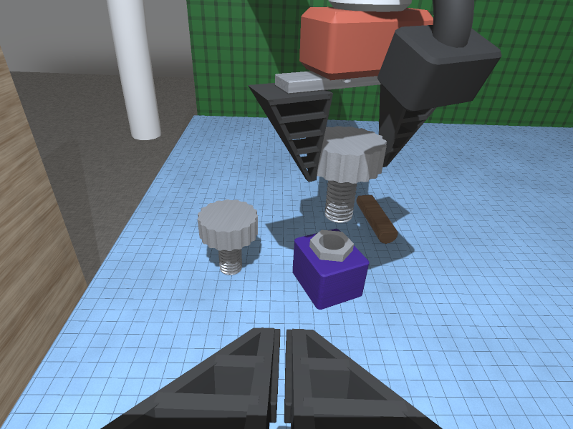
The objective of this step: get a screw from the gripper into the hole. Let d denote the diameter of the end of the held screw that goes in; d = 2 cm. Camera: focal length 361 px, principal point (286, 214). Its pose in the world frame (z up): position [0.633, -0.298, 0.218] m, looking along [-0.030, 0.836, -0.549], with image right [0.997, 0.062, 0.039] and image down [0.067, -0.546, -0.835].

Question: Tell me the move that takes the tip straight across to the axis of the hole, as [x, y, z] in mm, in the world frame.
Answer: [-0.1, 15.3, 0.0]

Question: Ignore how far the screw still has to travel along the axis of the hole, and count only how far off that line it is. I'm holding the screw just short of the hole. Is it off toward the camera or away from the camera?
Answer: It's off toward the camera.

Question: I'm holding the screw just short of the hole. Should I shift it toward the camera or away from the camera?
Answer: I should shift it away from the camera.

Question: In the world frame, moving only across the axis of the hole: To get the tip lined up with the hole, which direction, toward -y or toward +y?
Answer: +y

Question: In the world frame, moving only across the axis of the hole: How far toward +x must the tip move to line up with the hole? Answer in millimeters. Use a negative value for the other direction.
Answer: -0.1

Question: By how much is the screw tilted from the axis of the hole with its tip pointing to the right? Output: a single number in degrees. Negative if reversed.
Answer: 1

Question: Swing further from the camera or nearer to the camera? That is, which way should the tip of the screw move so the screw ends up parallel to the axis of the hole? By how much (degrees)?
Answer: Nearer, 1 degree

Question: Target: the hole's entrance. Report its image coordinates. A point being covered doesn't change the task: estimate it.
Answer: (331, 241)

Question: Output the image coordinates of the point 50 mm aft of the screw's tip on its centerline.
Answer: (346, 149)

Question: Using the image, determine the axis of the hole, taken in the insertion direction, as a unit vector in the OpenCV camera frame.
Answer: [-0.04, 0.84, 0.55]

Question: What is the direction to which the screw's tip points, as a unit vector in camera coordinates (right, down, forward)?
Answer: [-0.02, 0.83, 0.55]

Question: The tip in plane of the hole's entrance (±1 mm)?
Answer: No

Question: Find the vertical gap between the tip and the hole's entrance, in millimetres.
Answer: 35.2 mm

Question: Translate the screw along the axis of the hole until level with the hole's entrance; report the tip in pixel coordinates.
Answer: (333, 254)

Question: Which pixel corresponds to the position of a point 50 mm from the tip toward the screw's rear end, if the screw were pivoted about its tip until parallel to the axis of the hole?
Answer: (347, 149)

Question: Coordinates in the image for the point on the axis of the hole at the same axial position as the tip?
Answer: (337, 204)
